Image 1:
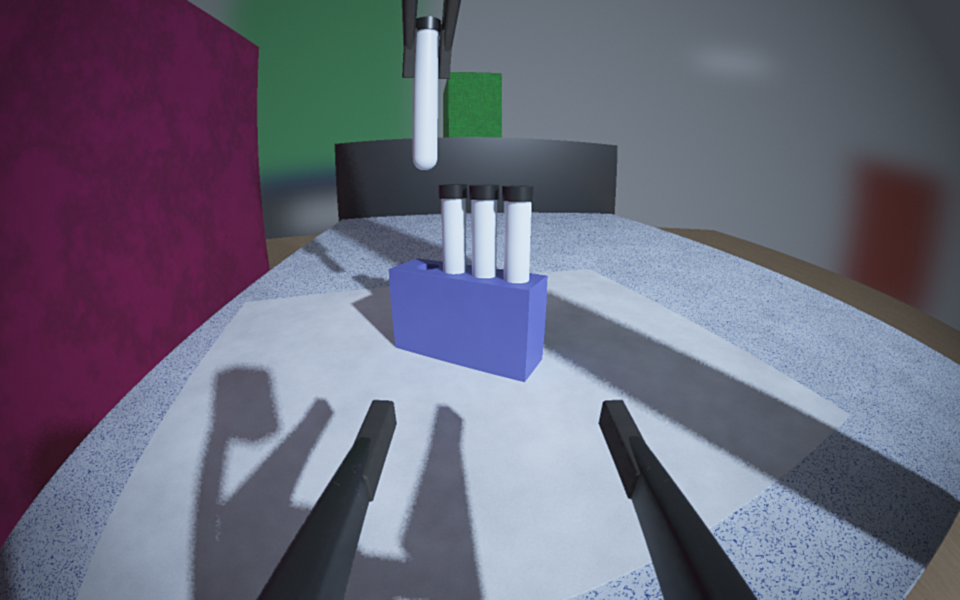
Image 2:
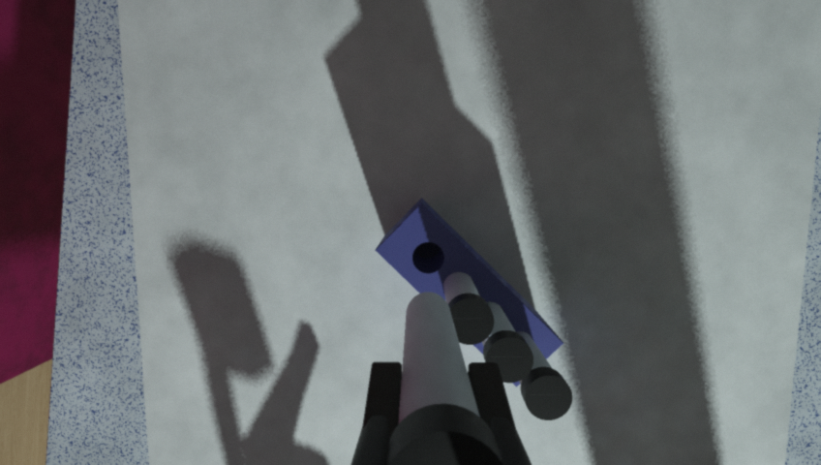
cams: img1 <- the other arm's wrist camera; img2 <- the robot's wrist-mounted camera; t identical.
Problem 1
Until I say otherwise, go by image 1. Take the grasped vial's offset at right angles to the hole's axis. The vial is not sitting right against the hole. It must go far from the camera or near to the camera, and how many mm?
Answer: Far from the camera, by 7.8 mm.

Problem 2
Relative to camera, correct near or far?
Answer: Far
